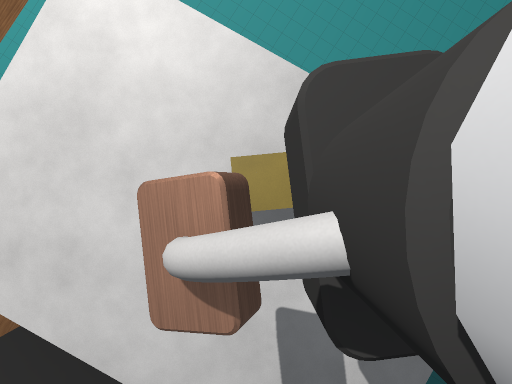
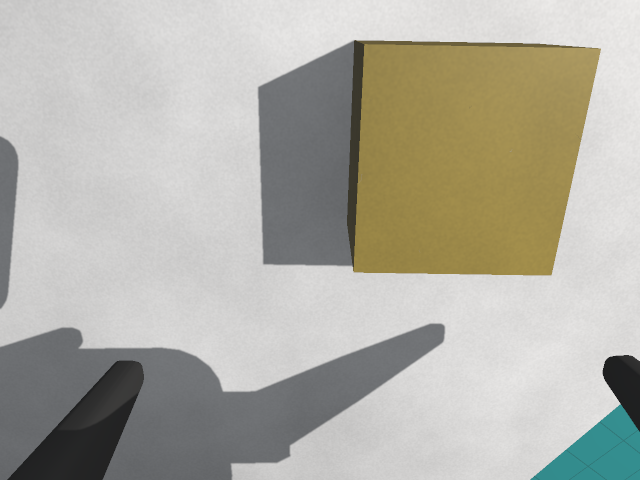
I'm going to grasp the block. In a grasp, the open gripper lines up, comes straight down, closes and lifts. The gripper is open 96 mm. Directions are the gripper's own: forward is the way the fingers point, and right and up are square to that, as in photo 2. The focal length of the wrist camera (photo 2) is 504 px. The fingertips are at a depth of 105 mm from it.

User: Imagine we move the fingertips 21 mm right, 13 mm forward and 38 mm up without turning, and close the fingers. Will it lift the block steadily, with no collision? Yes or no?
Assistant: Yes
